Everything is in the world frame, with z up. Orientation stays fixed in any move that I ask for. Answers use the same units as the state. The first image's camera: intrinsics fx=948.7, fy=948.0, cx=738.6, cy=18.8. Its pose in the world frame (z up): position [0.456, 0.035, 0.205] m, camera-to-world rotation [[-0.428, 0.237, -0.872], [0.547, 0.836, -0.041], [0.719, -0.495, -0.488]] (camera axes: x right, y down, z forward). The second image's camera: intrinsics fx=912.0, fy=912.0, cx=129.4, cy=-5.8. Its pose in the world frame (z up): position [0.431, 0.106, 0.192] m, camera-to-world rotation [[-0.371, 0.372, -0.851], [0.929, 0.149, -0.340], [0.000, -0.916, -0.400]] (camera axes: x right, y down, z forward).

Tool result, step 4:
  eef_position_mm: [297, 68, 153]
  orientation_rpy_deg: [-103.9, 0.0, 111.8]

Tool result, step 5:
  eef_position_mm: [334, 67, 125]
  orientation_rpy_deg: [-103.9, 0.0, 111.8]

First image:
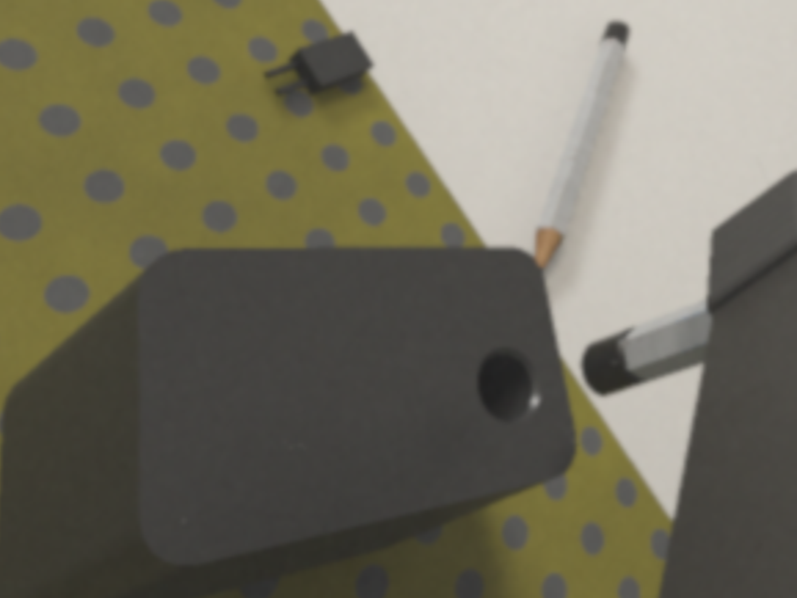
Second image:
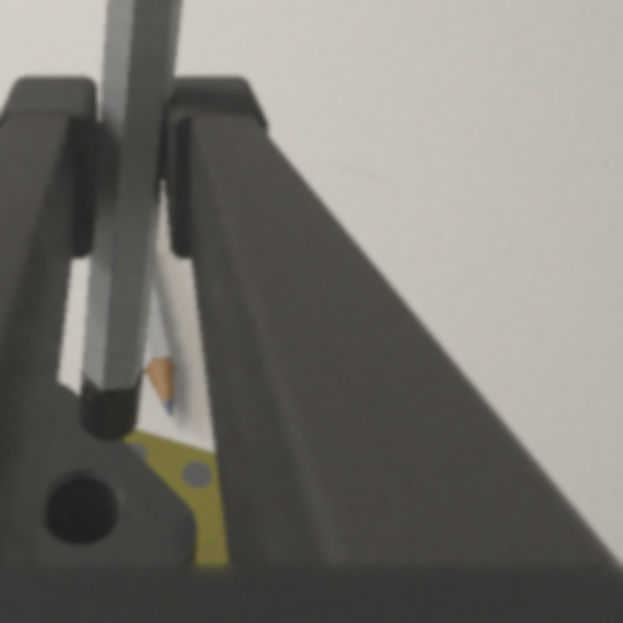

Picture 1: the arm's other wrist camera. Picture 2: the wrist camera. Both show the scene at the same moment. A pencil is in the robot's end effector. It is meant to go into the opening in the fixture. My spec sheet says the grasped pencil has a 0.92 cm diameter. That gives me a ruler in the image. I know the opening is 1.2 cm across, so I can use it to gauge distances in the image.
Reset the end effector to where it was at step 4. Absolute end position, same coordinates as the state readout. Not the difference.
[297, 68, 153]
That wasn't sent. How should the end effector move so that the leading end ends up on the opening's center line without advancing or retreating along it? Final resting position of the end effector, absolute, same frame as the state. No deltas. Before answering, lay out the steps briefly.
Now at [334, 67, 125]
Move by [0, -5, 0]
x: 334 + 0 = 334
y: 67 - 5 = 62
z: 125 + 0 = 125
Final answer: [334, 62, 125]
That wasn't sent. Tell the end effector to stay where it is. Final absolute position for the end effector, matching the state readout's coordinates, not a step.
[334, 67, 125]
